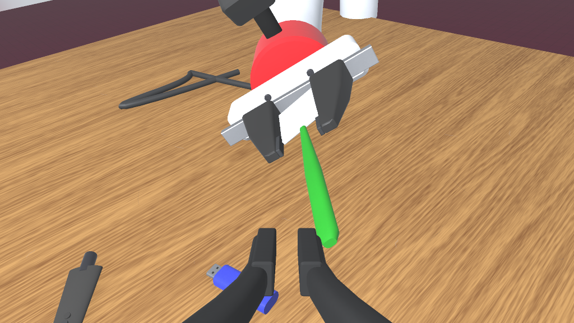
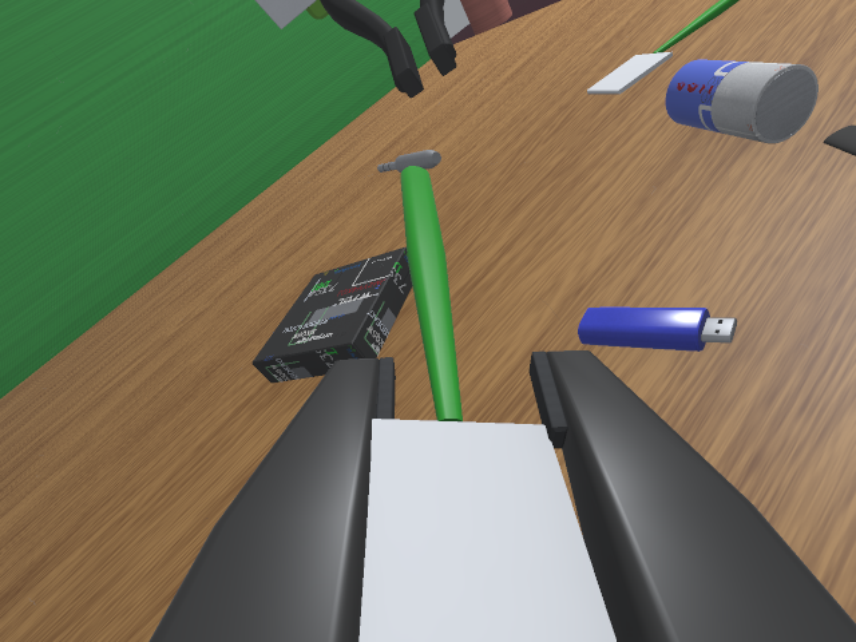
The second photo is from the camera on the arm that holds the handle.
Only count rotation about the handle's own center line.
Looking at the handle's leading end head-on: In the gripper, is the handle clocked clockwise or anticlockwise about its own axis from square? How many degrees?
10.0° anticlockwise
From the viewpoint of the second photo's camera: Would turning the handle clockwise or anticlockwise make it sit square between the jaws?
anticlockwise
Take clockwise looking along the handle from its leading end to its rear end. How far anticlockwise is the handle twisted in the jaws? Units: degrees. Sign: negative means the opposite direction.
10.0
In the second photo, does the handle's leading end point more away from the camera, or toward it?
away
